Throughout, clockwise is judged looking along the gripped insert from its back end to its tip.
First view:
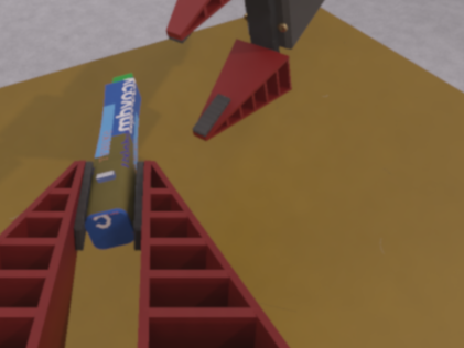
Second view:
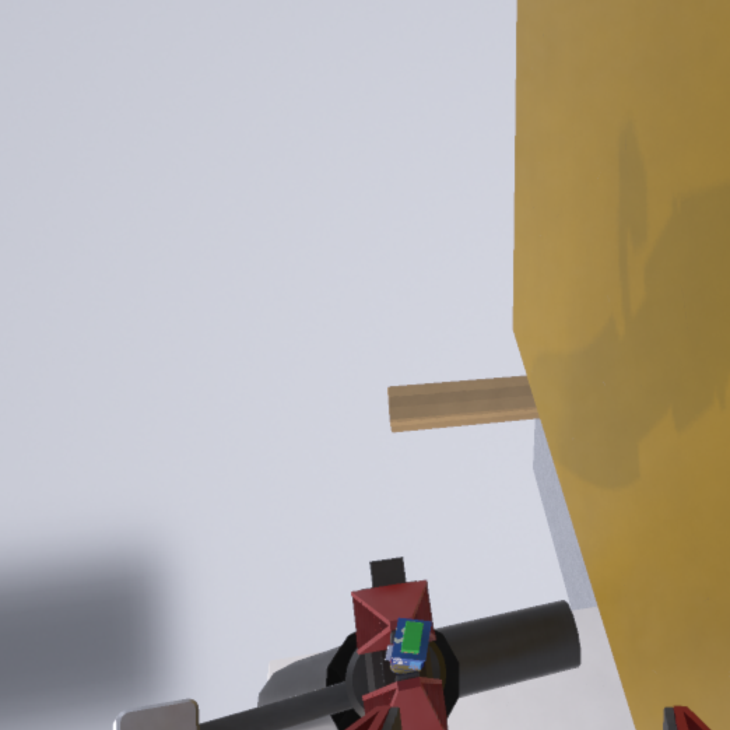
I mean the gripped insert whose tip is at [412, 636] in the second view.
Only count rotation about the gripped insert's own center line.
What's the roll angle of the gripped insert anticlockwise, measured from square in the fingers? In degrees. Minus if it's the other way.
17
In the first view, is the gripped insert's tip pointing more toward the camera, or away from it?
away
